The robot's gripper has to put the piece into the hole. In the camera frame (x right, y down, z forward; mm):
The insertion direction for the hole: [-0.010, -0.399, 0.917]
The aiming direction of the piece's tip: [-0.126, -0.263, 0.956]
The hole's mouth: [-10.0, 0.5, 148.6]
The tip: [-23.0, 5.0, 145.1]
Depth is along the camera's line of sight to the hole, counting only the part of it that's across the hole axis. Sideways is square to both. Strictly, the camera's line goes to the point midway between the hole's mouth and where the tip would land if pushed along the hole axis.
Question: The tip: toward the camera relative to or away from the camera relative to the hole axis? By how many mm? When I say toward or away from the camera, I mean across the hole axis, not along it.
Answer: away, 6 mm

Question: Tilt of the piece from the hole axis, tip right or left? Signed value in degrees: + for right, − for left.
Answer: -5

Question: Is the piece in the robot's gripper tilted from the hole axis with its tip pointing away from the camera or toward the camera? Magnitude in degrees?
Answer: away, 9°

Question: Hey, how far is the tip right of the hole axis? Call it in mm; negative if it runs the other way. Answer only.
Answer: -12
